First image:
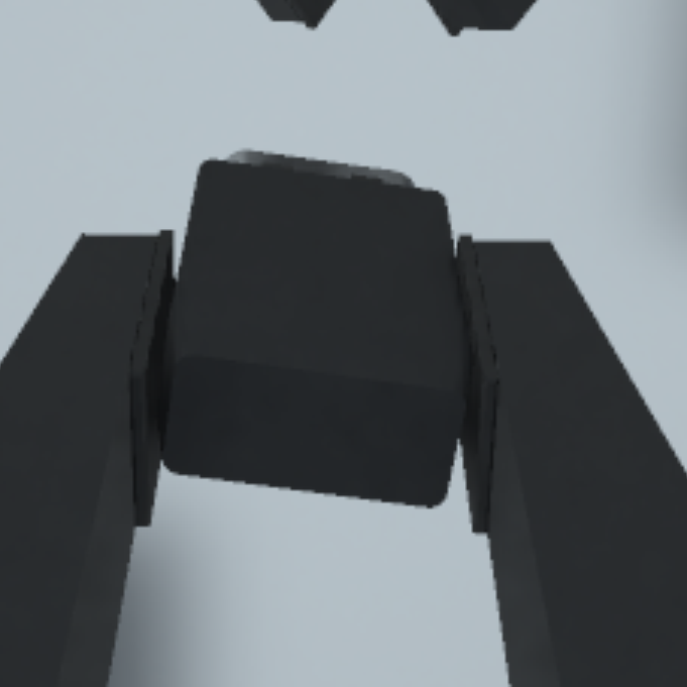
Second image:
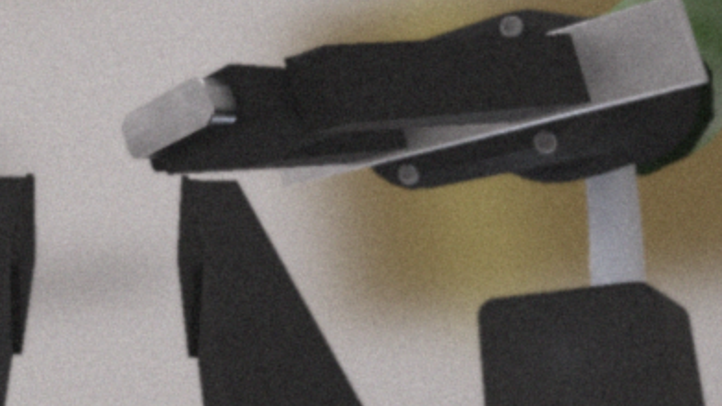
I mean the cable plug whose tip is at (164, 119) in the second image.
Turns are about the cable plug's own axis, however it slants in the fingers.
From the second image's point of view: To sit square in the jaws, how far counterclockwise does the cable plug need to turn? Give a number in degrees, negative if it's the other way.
-8
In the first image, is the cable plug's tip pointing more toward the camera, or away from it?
away
